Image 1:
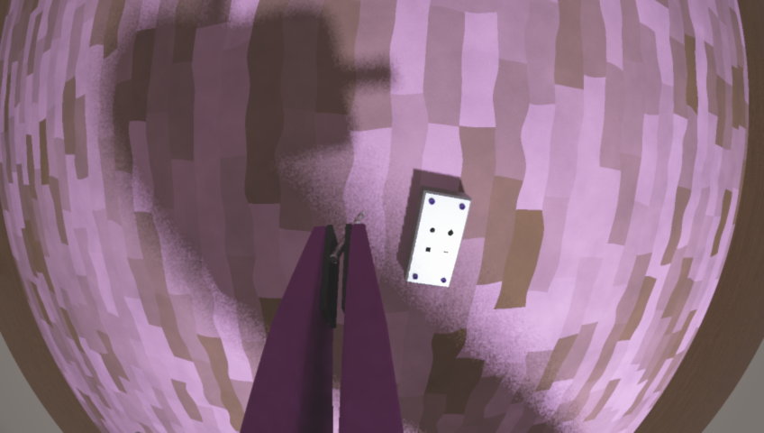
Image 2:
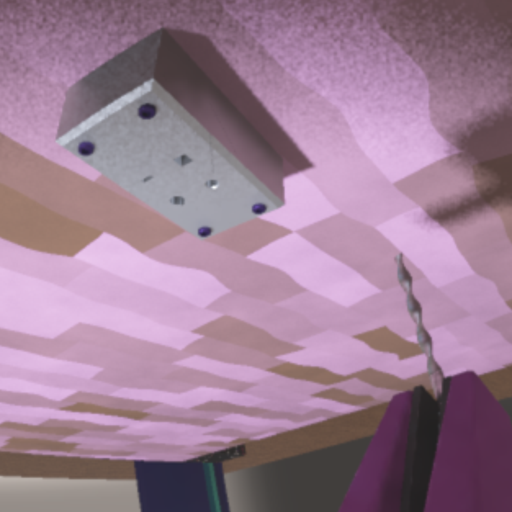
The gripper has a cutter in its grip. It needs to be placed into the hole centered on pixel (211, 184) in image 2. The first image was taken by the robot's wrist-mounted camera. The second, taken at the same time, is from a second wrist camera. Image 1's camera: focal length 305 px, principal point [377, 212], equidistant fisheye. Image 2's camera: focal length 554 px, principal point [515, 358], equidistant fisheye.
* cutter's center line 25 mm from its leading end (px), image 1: [351, 230]

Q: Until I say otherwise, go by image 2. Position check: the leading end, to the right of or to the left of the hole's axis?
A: right

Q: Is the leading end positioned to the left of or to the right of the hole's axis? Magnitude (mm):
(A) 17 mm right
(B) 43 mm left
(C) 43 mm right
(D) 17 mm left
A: C
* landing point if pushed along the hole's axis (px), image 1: [366, 198]
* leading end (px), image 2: [398, 256]
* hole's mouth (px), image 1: [432, 230]
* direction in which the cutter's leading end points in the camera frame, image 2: [-0.34, -0.90, 0.27]

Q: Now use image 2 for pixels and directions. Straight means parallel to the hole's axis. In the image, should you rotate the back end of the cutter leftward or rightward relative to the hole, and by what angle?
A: Leftward, 5°
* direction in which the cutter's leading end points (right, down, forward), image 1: [0.14, -0.29, 0.95]
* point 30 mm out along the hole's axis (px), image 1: [441, 249]
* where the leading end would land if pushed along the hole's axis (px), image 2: [379, 150]
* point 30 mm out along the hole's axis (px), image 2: [214, 294]

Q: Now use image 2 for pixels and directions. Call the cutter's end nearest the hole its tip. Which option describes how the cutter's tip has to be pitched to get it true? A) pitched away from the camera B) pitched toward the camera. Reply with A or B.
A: B
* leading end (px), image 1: [363, 212]
